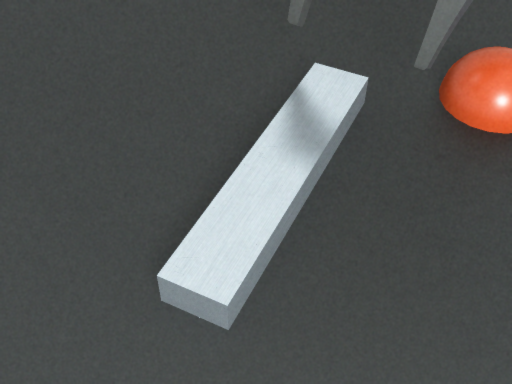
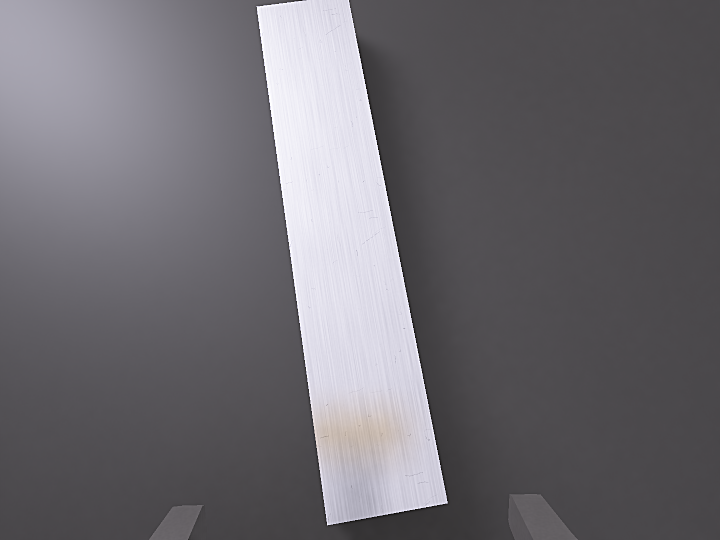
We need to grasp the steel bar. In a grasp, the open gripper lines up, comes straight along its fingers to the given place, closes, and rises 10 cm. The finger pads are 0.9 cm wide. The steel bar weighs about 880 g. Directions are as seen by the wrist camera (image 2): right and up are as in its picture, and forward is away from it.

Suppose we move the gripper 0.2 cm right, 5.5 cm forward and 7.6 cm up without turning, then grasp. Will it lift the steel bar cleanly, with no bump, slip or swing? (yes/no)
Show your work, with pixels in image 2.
Open fingertips: (257, 222) and (469, 217)
Their height above the table: 0.9 cm
Way in: clear.
The fingers overlap it by 1.4 cm from their tips.
Width at the pads: 3.5 cm
Once gripped, the pads press on it about 5° from head-on.
Weight: about 880 g
Center of mass: (339, 230)
The pads can hold that.
Answer: yes
